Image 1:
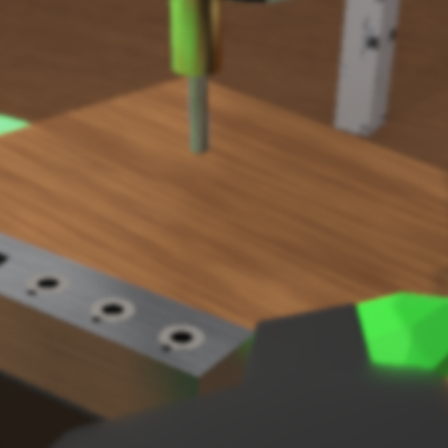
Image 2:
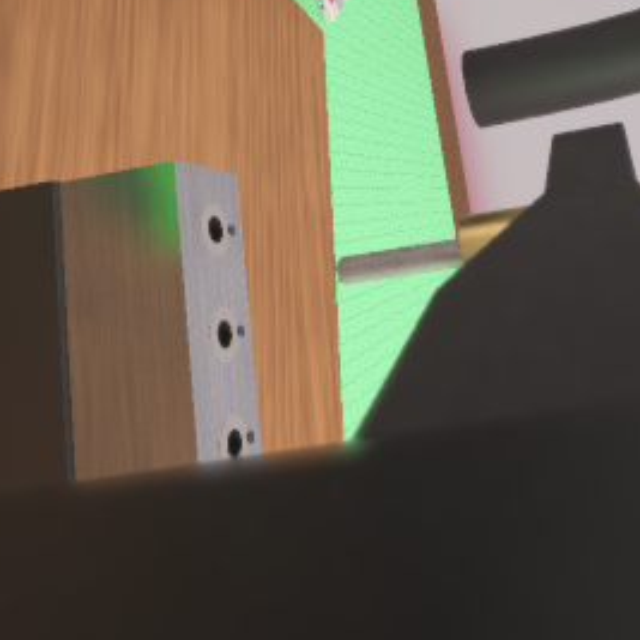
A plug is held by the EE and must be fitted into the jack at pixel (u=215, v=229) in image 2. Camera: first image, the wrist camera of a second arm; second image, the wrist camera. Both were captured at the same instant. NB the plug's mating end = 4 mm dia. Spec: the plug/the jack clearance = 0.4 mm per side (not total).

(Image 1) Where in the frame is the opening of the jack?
(181, 337)

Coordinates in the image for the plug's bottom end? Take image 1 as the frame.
(199, 151)

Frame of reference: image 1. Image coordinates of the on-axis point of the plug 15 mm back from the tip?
(198, 81)

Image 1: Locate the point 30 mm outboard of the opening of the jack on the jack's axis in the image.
(184, 201)

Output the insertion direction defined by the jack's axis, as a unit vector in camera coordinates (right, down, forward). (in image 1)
[-0.04, 0.83, 0.56]

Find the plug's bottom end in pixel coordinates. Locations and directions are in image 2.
(339, 271)

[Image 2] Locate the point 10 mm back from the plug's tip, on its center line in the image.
(409, 260)

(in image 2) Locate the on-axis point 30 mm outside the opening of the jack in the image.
(382, 199)

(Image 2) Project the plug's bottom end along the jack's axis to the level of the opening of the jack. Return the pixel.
(143, 305)

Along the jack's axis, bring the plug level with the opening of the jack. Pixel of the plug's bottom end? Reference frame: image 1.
(196, 277)

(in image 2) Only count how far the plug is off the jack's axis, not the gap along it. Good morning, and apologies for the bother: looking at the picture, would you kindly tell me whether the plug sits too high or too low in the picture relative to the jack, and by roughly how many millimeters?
Too low, by 10 mm

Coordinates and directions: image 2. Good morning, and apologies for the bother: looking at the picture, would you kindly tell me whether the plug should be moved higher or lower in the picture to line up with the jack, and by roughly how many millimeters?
Higher, by 10 mm

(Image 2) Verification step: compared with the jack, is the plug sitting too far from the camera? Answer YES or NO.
NO

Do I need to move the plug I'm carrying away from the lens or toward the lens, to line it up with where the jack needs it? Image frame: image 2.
I need to move it away from the lens.

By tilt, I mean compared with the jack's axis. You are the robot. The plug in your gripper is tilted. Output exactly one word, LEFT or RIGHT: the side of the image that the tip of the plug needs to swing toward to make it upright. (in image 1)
LEFT

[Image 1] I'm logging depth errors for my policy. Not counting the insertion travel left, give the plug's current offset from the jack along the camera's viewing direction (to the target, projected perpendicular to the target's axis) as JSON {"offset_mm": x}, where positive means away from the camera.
{"offset_mm": 25}

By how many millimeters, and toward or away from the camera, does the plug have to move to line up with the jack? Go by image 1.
25 mm toward the camera.
